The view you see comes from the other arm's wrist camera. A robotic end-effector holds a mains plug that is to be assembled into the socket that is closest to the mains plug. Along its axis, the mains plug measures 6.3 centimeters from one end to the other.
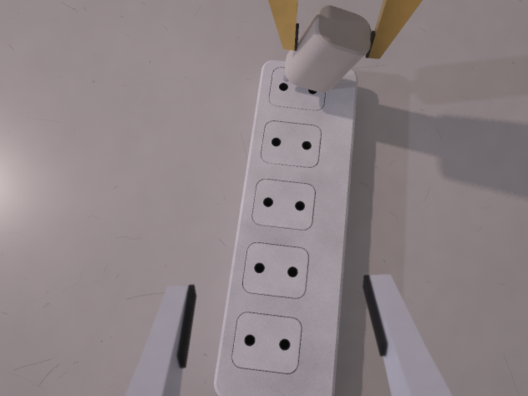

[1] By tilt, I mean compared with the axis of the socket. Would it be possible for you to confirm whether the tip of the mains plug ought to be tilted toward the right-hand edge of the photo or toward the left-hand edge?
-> It ought to be tilted toward the right-hand edge.
